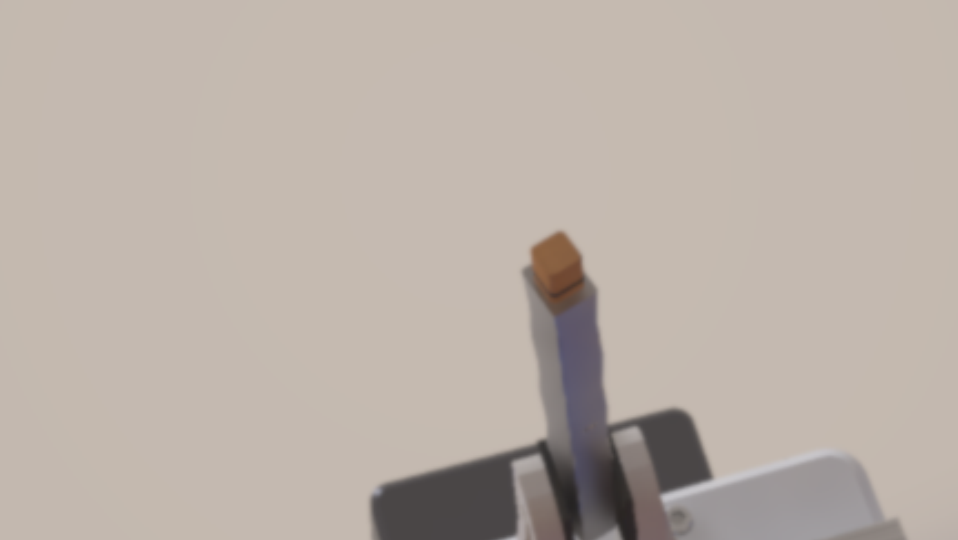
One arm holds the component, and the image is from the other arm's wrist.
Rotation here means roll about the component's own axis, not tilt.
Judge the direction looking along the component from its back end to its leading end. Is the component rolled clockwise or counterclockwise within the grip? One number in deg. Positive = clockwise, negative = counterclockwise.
17
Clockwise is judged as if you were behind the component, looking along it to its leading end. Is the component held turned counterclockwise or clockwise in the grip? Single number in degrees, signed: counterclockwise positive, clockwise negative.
-17
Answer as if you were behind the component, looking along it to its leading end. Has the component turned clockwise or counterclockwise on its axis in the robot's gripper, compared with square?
Clockwise
